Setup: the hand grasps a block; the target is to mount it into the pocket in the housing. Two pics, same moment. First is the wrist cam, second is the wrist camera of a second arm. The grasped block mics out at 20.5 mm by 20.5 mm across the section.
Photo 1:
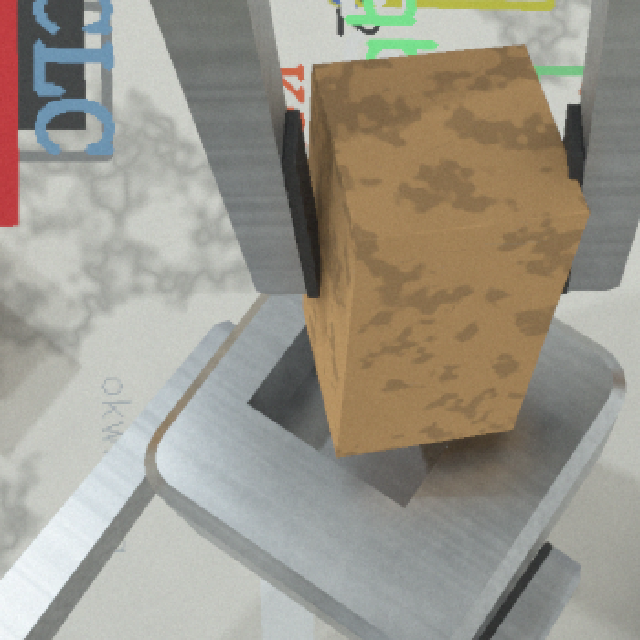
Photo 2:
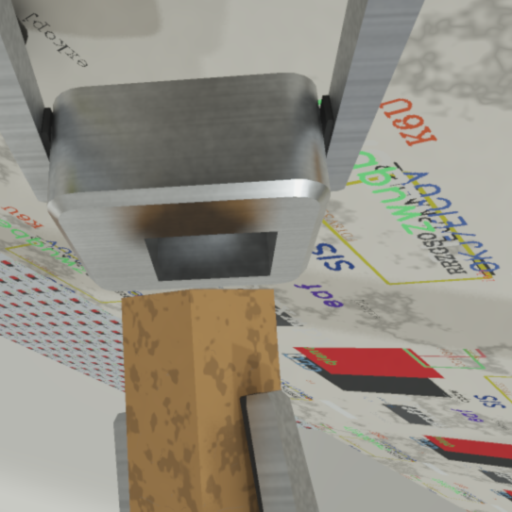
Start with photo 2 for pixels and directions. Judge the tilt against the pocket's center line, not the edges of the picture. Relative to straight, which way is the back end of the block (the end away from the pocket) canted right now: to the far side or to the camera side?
Far side

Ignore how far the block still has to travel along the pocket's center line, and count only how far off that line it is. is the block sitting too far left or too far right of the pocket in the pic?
too far left

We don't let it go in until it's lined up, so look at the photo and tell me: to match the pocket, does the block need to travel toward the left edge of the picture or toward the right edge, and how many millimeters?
Toward the right edge, 3 mm

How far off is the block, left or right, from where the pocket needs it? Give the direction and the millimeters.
3 mm left

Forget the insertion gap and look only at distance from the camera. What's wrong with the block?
Too far from the camera.
